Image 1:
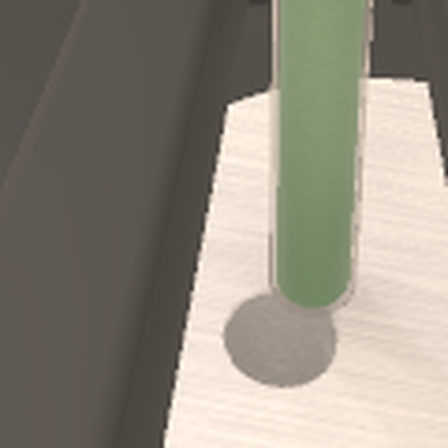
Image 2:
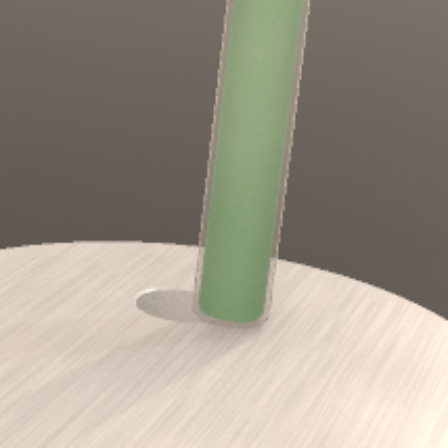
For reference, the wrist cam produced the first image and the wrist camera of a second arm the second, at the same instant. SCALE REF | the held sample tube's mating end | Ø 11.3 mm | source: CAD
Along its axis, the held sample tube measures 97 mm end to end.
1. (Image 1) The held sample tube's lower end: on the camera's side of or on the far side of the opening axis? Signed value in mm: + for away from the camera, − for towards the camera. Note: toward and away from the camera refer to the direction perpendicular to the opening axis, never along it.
+8.0

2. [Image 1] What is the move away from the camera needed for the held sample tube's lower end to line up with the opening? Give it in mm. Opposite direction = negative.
-8.0

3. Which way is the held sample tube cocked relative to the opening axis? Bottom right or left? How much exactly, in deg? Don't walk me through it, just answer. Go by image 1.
right, 4 degrees

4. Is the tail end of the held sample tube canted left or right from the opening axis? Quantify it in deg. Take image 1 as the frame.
left, 4 degrees
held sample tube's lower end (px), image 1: (312, 284)
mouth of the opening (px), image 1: (281, 336)
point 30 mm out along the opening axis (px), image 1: (304, 159)
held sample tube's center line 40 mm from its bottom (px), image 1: (321, 44)
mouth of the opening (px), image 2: (182, 304)
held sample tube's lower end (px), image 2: (229, 317)
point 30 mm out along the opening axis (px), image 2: (202, 106)
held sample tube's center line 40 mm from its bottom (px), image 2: (263, 42)
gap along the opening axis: 0.5 mm
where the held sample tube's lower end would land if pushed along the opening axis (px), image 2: (229, 321)
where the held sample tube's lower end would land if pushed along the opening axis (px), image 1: (312, 287)
